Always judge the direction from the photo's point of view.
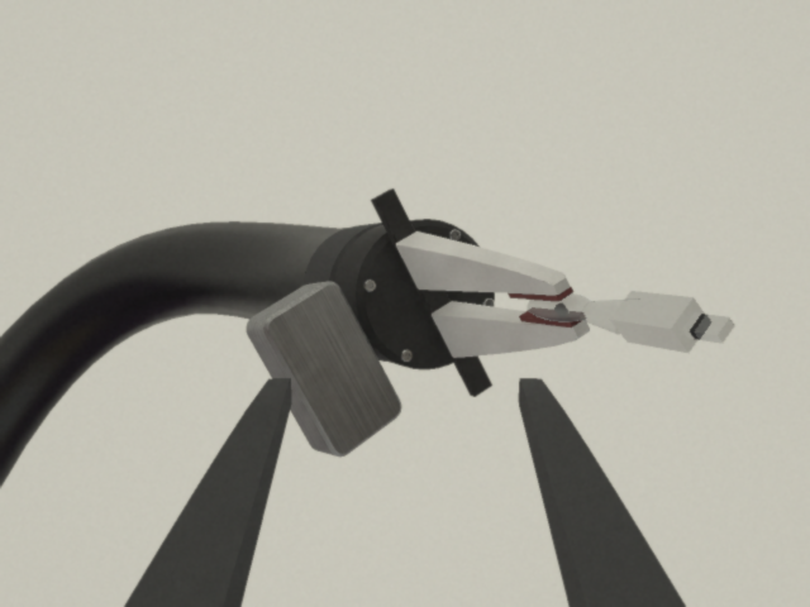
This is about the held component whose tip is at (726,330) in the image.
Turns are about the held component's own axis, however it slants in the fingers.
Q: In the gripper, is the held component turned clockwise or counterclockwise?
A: Counterclockwise
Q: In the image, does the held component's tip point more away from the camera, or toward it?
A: Toward
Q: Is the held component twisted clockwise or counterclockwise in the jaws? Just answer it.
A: Counterclockwise
